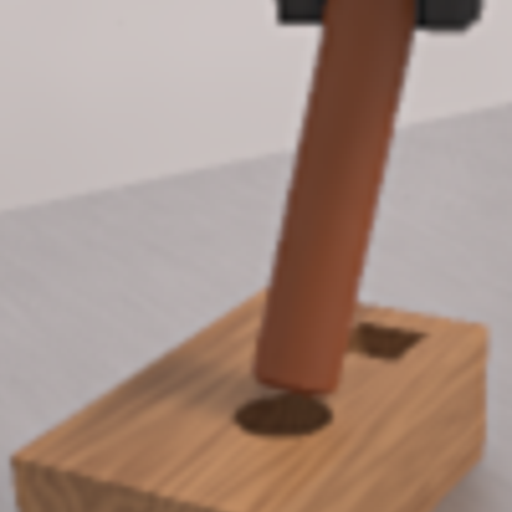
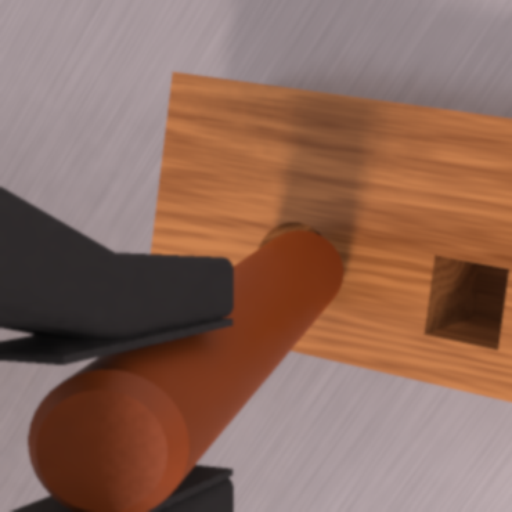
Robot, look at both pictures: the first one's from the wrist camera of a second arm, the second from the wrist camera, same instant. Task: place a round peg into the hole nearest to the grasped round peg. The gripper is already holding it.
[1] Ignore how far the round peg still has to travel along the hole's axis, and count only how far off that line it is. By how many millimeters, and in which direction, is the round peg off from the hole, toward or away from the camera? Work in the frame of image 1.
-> 4.3 mm away from the camera
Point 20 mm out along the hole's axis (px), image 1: (280, 319)
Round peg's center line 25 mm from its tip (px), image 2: (269, 300)
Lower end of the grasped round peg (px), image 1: (292, 388)
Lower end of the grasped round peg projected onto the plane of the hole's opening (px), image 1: (292, 406)

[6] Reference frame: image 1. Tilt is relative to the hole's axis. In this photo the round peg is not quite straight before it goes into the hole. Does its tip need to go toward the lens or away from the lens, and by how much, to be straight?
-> Away from the lens, 17.0°

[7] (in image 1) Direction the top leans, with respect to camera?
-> Away from the camera.
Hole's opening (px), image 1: (283, 416)
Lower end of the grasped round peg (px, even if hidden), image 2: (302, 270)

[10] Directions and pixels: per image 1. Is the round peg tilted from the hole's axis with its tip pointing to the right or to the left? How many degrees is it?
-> 13.9° left
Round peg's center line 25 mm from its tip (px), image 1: (319, 261)
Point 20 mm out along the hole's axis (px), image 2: (231, 277)
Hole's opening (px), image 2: (293, 267)
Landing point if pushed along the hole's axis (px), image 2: (313, 268)

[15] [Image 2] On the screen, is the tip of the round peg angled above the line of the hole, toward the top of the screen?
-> Yes

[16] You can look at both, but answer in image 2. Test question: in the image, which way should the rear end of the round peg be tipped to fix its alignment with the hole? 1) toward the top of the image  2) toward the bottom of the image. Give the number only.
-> 1
